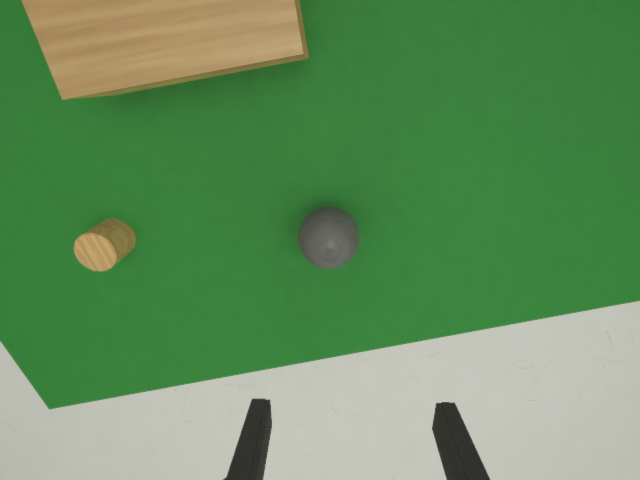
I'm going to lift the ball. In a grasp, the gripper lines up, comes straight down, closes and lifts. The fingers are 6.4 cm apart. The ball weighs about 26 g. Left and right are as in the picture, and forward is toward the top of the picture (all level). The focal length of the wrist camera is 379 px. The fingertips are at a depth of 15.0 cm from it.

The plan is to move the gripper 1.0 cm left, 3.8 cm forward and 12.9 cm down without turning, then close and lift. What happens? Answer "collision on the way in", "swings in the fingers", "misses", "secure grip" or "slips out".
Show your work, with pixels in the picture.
Open fingertips: (281, 213) and (377, 214)
Their height above the table: 2.6 cm
Way in: clear.
The fingers overlap it by 1.4 cm from their tips.
They meet a corner or a slope.
That's too steep for friction to hold.
Answer: slips out
